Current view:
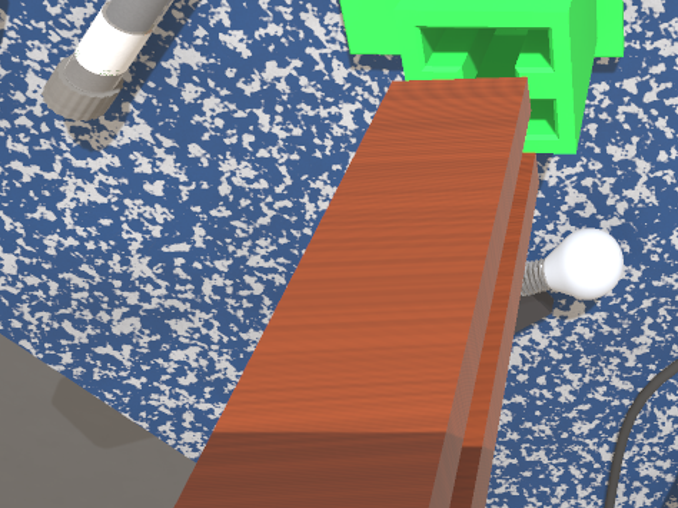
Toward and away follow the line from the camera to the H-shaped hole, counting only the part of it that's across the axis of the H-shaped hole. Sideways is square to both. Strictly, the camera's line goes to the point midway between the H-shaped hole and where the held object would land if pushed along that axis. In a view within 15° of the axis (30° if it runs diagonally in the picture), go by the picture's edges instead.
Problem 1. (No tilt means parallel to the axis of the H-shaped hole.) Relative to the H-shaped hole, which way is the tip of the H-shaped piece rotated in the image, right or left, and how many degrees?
Left, 2 degrees
